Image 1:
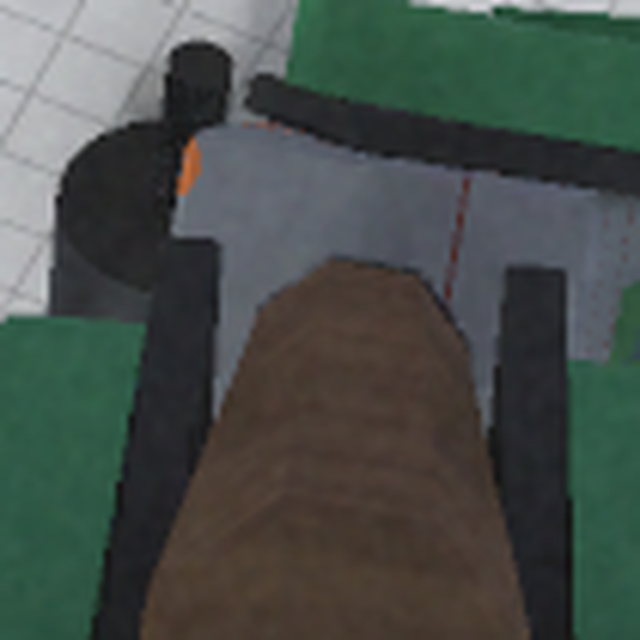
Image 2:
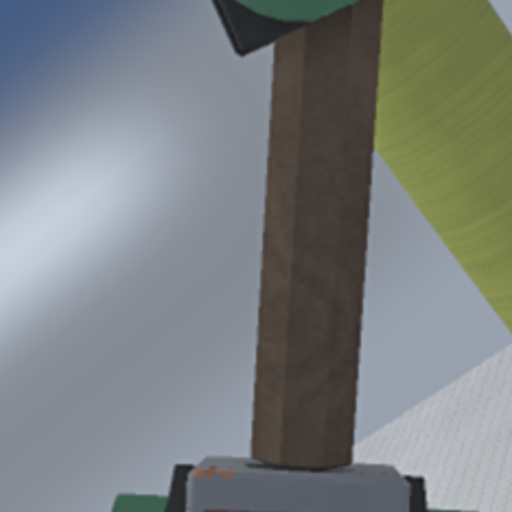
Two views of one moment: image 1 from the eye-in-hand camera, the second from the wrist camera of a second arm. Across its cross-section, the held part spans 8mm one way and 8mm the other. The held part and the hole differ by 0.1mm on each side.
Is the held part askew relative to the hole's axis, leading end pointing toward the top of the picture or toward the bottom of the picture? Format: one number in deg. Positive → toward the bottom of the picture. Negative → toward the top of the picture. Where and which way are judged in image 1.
-0.7

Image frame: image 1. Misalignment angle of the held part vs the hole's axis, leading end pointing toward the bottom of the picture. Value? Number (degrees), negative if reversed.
-0.7

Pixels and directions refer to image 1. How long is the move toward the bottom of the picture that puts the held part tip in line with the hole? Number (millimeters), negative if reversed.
+0.1

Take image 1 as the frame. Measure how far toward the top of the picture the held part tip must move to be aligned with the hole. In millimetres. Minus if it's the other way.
-0.1

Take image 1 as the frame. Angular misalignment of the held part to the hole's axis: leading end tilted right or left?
left

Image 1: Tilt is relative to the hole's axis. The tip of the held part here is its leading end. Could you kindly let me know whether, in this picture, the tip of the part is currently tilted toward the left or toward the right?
The tip is tilted toward the left.

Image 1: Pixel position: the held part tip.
[355, 369]

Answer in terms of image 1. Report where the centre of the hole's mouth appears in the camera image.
[357, 371]

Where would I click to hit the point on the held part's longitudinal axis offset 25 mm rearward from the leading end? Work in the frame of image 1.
[349, 443]

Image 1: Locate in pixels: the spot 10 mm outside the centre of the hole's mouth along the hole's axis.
[311, 393]

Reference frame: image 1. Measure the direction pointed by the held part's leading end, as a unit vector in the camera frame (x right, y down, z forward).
[0.04, 0.03, 1.00]

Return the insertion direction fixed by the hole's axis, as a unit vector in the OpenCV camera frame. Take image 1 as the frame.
[0.20, 0.04, 0.98]

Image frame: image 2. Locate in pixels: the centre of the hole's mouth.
[299, 467]

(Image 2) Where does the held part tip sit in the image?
[301, 458]

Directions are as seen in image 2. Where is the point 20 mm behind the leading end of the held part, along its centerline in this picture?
[317, 205]

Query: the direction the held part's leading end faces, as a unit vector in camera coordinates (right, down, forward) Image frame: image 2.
[-0.06, 0.99, 0.12]

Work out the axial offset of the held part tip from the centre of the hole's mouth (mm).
0.7

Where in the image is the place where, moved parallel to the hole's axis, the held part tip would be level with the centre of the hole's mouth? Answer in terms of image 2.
[300, 467]

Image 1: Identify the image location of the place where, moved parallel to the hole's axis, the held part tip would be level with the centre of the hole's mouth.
[358, 368]
